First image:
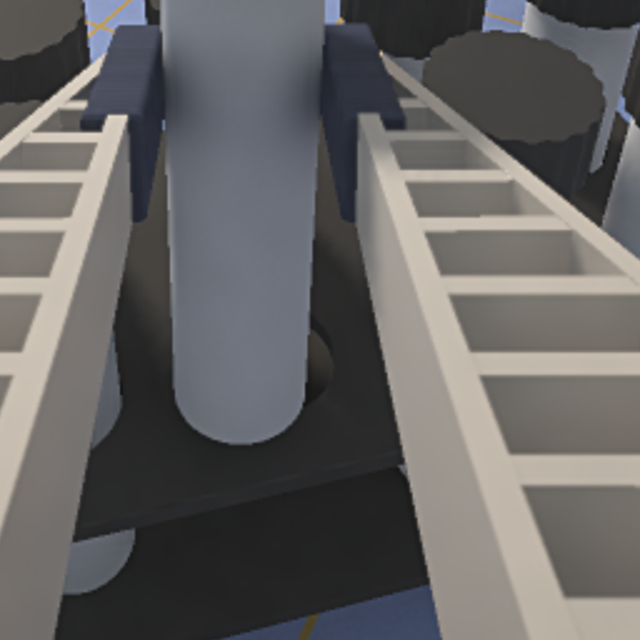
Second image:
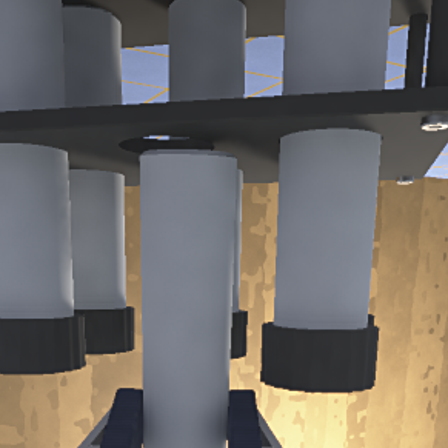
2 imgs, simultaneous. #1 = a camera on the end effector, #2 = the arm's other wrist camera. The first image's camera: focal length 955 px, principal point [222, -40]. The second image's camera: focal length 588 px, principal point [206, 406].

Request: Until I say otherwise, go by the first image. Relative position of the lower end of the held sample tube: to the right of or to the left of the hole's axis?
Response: left
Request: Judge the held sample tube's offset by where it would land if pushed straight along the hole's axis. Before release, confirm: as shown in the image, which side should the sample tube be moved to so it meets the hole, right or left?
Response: Right
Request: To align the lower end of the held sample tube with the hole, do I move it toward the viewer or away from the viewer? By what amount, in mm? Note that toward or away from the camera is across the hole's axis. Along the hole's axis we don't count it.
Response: away, 8.8 mm
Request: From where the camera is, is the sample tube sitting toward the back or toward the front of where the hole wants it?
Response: front
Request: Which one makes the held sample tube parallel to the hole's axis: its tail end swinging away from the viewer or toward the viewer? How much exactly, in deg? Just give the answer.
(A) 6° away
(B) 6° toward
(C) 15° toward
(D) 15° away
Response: B
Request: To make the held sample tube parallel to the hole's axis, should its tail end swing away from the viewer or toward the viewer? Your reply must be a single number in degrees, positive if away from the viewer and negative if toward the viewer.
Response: -6
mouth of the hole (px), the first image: [270, 354]
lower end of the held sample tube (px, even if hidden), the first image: [239, 389]
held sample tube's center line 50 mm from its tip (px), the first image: [241, 142]
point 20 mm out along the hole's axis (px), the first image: [272, 277]
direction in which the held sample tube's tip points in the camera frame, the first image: [0.00, 0.90, 0.44]
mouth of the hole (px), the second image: [166, 146]
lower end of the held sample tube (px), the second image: [188, 153]
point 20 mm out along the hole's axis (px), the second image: [167, 236]
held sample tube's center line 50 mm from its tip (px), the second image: [186, 373]
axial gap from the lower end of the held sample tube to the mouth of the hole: 2.9 mm
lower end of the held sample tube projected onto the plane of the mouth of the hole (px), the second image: [188, 139]
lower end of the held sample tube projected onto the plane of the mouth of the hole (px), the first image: [239, 400]
